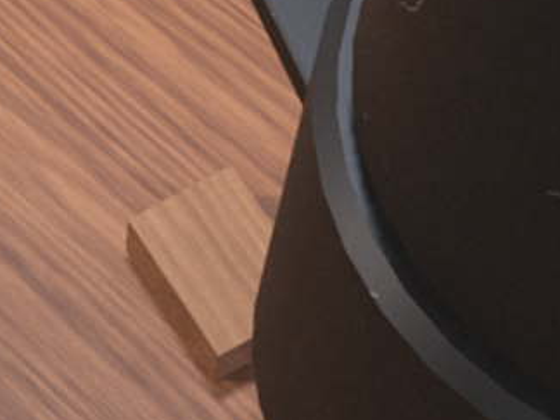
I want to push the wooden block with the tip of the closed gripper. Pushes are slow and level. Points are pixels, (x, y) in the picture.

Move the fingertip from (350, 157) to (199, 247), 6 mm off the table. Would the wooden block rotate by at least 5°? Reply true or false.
true
